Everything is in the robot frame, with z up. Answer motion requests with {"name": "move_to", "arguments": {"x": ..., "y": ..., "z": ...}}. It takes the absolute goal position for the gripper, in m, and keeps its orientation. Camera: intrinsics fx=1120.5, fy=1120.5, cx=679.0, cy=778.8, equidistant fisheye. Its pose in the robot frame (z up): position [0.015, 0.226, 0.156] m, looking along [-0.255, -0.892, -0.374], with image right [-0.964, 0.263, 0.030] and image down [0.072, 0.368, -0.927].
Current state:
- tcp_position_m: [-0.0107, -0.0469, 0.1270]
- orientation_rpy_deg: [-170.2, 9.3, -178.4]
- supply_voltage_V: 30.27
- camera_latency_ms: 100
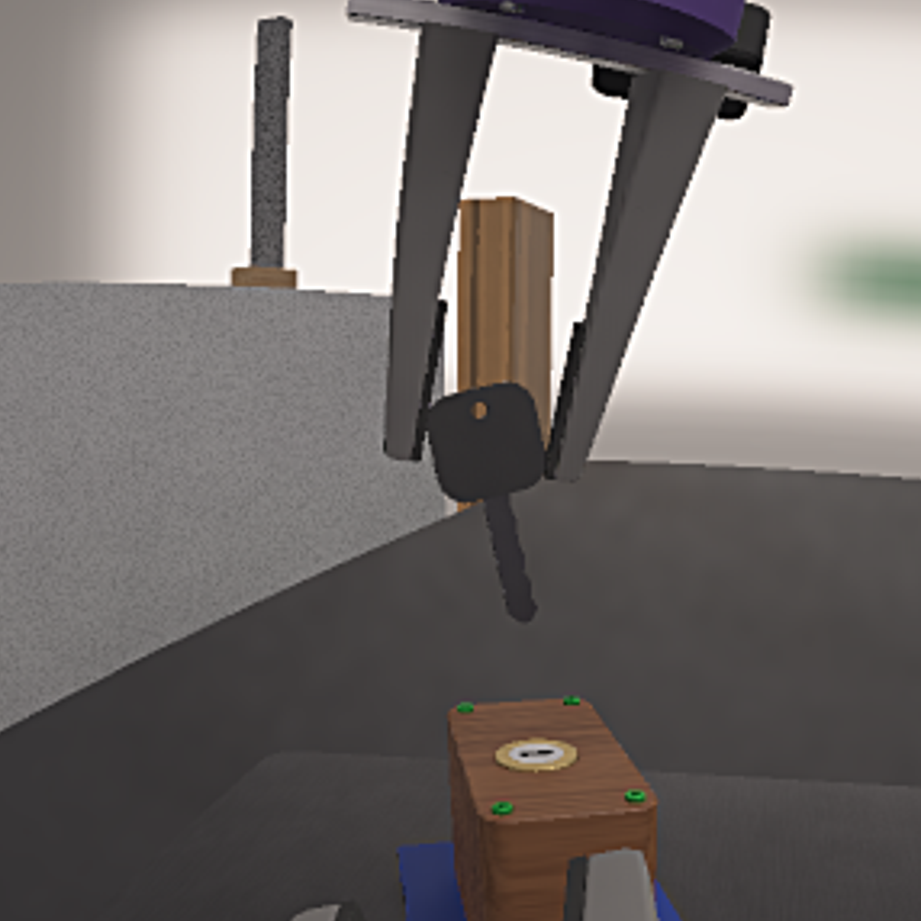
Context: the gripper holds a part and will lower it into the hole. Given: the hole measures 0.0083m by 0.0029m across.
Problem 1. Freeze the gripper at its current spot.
{"name": "move_to", "arguments": {"x": -0.0107, "y": -0.0469, "z": 0.1270}}
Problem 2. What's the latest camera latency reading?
100 ms
